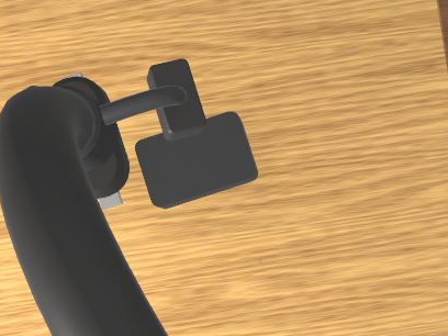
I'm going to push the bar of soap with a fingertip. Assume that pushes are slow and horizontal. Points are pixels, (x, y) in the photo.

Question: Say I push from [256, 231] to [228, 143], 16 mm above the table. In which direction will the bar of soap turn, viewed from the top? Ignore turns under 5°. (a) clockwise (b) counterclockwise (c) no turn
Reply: b
